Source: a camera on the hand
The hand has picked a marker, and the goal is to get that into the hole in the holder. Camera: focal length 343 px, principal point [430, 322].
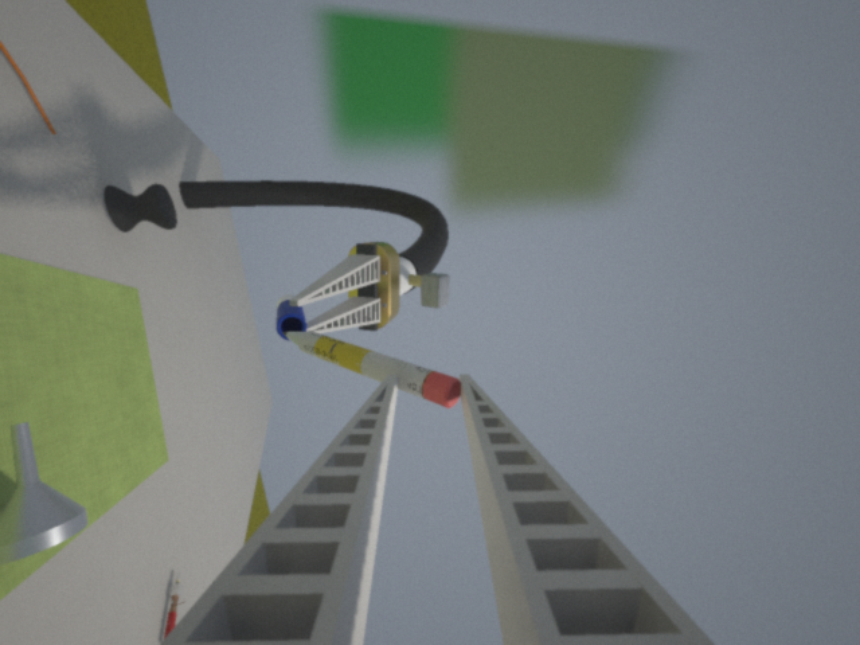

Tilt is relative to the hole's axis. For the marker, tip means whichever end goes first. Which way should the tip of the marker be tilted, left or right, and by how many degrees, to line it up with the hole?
Right, 31 degrees
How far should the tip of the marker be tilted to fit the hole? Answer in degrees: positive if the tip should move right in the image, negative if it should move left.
+31°
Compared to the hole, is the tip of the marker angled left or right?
Left.
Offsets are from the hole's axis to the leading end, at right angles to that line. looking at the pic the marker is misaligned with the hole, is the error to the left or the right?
to the left
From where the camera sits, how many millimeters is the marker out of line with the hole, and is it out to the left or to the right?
5.1 mm, to the left
